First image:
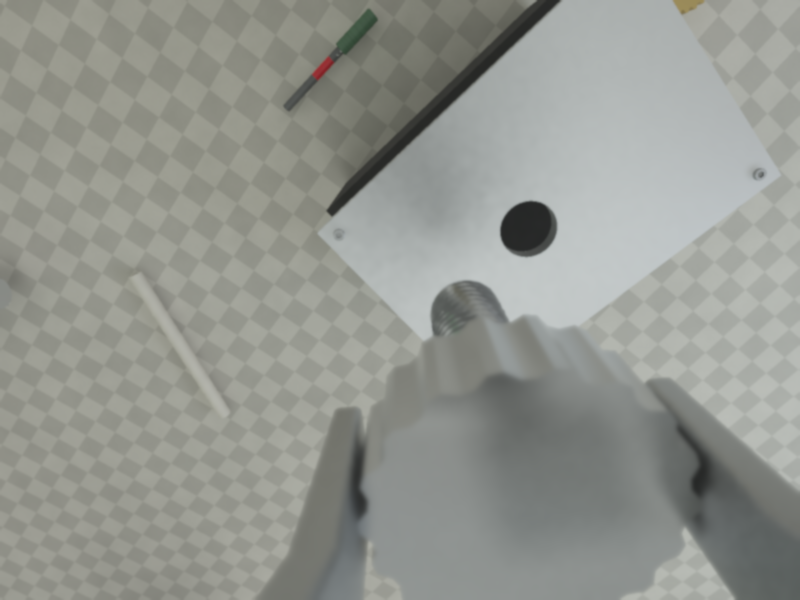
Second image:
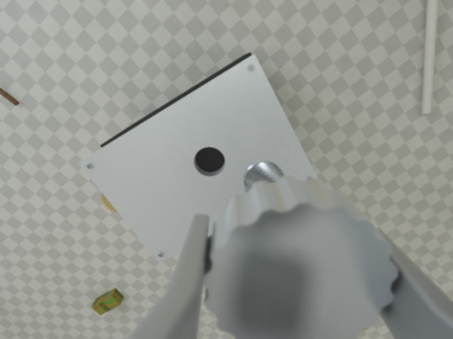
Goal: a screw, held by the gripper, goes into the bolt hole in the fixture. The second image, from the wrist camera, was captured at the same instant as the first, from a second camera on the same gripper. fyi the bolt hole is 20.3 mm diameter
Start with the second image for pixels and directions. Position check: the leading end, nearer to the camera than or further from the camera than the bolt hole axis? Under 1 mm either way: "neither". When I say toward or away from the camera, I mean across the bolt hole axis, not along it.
nearer
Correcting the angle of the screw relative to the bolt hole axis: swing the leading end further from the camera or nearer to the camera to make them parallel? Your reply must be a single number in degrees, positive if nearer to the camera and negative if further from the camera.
0.5
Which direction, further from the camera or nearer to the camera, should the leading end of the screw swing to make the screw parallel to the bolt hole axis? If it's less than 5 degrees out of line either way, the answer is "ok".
ok
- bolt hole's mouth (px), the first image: (528, 229)
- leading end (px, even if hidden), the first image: (464, 311)
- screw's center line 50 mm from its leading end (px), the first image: (497, 417)
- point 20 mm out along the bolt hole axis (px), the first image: (543, 244)
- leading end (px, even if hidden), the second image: (263, 178)
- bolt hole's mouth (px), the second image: (209, 161)
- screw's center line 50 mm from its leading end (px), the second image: (281, 235)
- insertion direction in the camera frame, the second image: [0.00, -0.35, 0.94]
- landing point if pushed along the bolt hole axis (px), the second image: (255, 151)
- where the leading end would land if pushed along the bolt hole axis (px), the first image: (450, 264)
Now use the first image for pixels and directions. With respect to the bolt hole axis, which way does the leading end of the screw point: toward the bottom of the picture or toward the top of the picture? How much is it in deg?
up, 0.5 degrees
